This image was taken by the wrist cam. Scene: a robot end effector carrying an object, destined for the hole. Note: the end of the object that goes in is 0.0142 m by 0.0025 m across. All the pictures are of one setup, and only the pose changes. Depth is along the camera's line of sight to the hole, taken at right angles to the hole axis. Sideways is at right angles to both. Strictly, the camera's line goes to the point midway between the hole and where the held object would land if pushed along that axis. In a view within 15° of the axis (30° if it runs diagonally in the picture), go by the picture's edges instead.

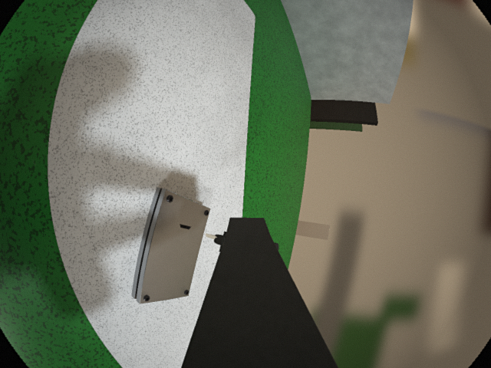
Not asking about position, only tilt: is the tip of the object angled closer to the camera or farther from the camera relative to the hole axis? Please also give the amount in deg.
0.0°
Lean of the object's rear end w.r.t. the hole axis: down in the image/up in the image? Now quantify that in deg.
0.1° up

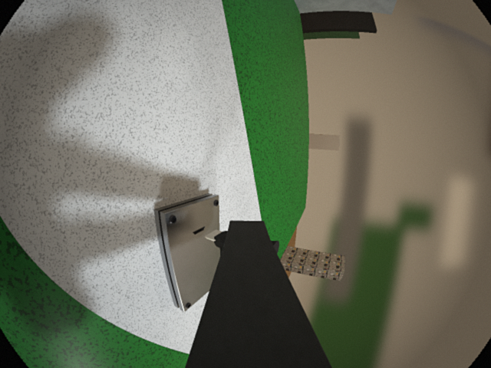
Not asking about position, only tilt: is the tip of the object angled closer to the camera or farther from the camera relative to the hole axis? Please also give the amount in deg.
0.0°
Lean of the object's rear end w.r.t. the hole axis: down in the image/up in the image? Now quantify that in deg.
0.0°
